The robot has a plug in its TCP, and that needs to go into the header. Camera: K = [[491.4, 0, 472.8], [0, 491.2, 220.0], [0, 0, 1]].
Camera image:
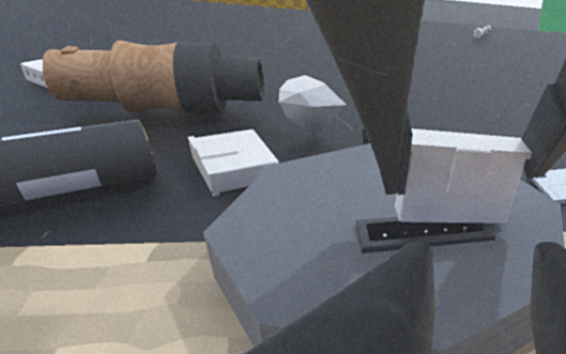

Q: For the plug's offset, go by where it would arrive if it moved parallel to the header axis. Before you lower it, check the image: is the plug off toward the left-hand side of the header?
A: No
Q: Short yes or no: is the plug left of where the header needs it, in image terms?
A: No
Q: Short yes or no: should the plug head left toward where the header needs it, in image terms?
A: Yes
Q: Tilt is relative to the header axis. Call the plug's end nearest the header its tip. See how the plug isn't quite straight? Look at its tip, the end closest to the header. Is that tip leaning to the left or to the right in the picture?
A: Left
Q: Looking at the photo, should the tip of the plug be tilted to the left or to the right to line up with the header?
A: To the right.
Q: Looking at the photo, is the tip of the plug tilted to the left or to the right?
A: To the left.
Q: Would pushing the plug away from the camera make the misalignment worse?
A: Yes
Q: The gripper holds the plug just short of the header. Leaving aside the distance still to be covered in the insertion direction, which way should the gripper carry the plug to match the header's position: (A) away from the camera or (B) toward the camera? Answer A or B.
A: B
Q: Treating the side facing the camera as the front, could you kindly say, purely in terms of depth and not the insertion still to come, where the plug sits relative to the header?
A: Behind it
